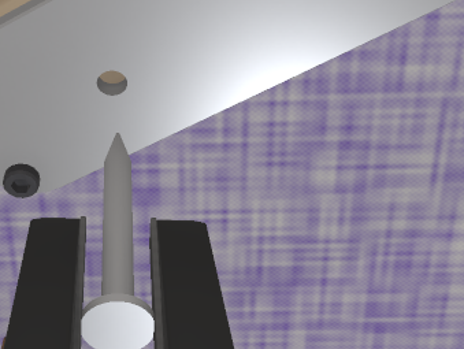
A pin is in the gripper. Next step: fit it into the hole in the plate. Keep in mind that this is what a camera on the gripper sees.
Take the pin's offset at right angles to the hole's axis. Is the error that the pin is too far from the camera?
Yes
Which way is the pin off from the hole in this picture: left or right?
right
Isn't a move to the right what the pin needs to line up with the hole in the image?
No
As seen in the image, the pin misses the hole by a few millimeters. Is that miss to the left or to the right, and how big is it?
To the right, 1 mm
